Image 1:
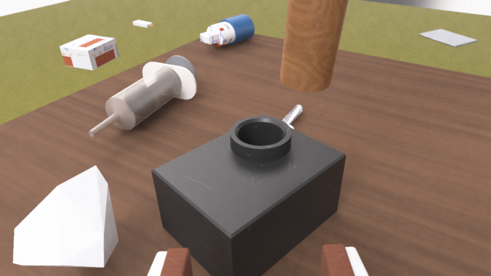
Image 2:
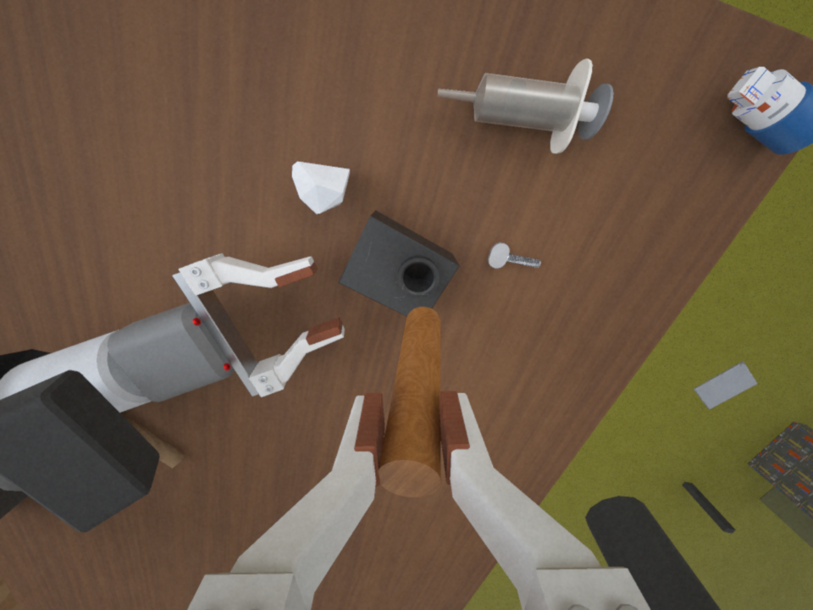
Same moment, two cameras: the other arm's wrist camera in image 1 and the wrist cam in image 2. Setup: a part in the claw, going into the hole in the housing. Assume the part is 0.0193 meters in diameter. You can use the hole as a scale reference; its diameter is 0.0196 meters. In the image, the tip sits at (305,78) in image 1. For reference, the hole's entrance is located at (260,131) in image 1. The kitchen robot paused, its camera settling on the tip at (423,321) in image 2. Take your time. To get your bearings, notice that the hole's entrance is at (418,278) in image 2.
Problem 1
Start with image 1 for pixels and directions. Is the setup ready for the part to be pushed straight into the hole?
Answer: No. Swing the part's back end 3.9 degrees to the left and 6.7 degrees further from the camera, pivoting on its tip. Move the part 17 mm to the left and 2 mm further from the camera. Then push it straight in.
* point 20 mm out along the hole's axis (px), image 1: (260,88)
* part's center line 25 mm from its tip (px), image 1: (315,13)
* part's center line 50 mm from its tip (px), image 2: (417,385)
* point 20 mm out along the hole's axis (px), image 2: (419,290)
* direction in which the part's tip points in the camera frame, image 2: [0.10, -0.49, 0.87]
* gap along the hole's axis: 25 mm
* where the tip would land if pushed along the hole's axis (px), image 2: (421,303)
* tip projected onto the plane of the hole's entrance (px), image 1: (301,134)
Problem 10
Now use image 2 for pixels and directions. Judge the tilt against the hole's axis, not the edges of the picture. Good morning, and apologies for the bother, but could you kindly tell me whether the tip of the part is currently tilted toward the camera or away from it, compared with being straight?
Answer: Toward
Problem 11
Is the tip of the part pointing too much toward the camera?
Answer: Yes
